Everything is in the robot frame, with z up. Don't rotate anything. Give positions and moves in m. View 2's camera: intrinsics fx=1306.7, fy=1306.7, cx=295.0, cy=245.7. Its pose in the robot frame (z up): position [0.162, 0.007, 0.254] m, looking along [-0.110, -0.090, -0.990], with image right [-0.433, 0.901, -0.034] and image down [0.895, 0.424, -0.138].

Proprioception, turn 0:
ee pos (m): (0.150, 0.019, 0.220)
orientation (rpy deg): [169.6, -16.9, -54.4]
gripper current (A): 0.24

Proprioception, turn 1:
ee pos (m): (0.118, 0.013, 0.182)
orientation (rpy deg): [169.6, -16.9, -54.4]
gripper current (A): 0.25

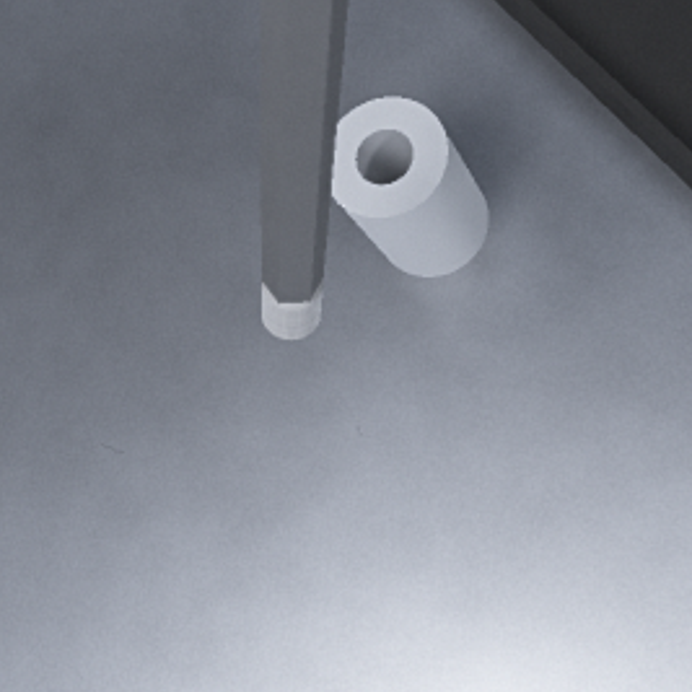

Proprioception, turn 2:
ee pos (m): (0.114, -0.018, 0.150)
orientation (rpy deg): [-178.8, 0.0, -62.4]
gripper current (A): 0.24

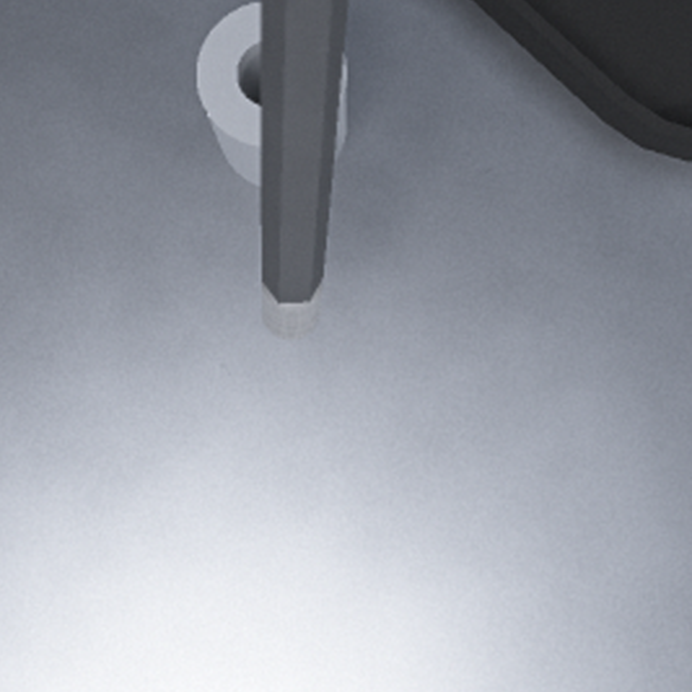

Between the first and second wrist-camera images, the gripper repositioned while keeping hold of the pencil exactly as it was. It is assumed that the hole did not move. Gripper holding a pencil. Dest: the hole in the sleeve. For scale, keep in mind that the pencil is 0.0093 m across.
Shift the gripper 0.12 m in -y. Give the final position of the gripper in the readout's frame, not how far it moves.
(0.114, -0.138, 0.150)
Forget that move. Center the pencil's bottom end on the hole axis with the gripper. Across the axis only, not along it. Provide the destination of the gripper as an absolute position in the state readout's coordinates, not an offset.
(0.078, -0.039, 0.150)
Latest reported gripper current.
0.24 A
